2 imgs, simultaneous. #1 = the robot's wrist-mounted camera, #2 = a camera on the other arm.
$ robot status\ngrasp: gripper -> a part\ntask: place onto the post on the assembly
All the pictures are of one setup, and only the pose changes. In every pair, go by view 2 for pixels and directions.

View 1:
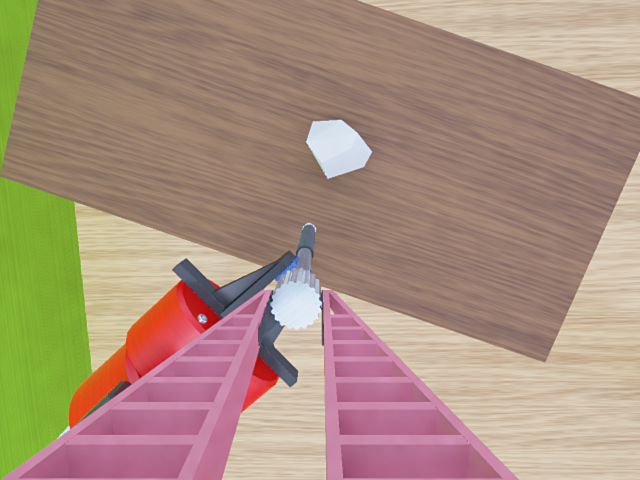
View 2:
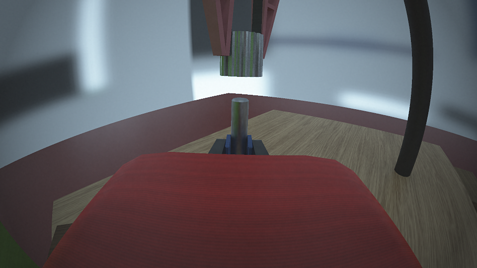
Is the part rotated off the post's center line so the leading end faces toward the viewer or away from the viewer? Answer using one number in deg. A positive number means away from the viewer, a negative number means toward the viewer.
0
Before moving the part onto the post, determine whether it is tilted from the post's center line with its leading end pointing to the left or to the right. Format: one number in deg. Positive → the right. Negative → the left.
0
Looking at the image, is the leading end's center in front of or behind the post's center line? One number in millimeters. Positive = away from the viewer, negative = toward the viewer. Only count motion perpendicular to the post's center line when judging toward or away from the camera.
0
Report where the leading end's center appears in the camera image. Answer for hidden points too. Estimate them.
(241, 75)
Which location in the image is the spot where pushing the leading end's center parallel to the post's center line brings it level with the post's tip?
(240, 98)

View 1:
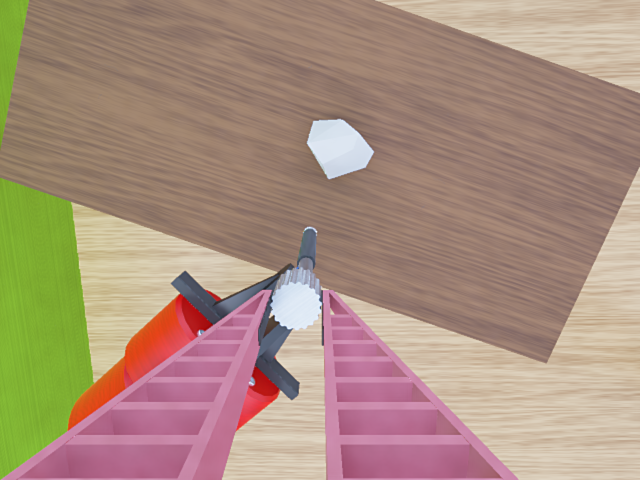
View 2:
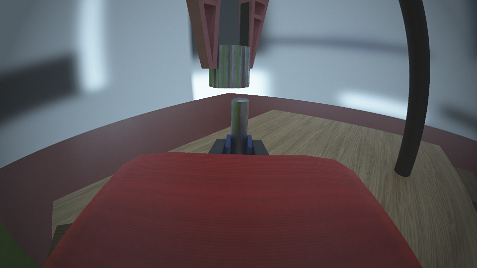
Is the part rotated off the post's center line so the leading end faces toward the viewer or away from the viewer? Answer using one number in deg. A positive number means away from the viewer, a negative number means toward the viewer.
0
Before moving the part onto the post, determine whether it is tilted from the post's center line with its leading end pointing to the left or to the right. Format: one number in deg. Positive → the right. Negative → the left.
0
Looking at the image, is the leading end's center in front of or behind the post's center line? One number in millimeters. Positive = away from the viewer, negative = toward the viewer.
4
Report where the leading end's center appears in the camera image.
(229, 86)
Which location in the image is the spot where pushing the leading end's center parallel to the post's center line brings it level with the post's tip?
(229, 97)

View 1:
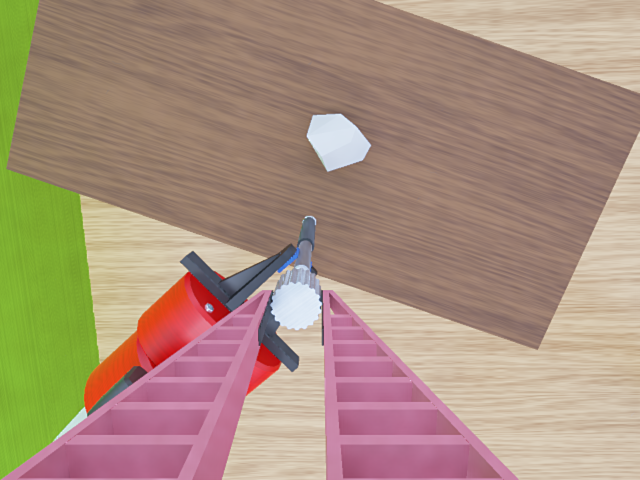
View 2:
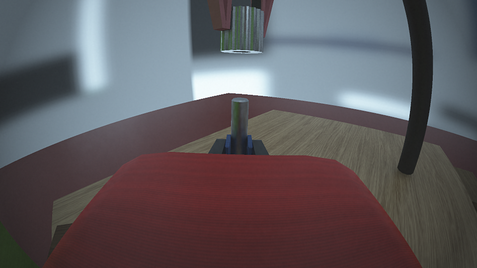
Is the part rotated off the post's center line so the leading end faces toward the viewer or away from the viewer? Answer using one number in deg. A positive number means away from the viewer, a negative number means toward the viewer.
0
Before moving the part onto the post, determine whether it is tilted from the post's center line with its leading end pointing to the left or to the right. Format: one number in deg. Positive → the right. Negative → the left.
0
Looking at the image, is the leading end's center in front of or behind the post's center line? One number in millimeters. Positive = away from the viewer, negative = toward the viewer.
0
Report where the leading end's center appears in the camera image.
(241, 51)
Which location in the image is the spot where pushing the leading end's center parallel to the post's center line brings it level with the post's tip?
(240, 98)

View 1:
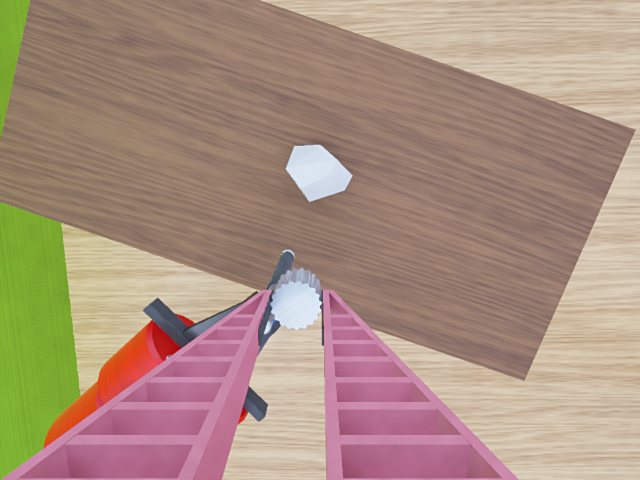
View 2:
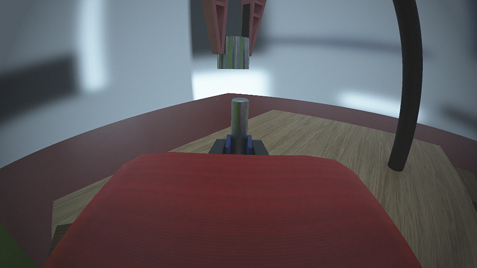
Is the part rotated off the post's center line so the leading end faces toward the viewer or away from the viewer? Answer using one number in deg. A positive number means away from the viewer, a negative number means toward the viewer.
0
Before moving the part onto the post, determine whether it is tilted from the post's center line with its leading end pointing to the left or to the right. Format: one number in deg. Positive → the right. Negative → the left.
0
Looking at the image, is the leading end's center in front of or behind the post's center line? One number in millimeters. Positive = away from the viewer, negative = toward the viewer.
30
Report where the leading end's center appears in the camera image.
(233, 68)
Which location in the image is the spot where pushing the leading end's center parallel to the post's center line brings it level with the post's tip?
(232, 90)

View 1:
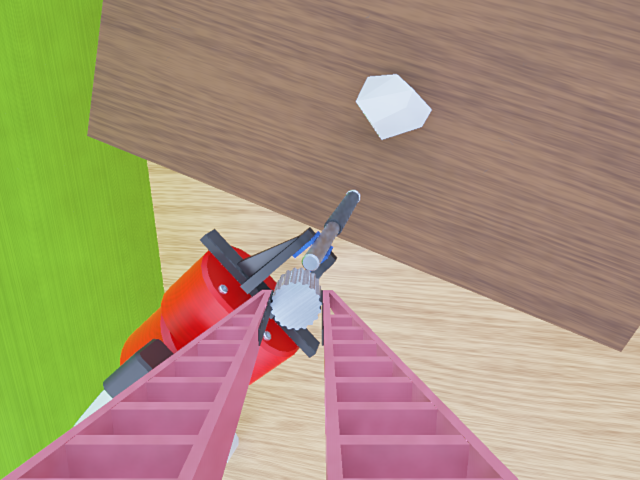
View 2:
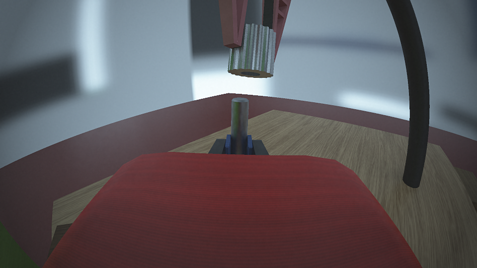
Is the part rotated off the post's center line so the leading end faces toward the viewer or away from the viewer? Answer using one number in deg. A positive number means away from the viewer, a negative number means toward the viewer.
-13
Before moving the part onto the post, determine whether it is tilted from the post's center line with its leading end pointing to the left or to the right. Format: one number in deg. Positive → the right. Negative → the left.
-3
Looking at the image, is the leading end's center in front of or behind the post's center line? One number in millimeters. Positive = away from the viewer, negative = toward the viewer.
-6
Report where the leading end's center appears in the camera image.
(250, 73)
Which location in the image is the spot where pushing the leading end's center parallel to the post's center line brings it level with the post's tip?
(249, 101)
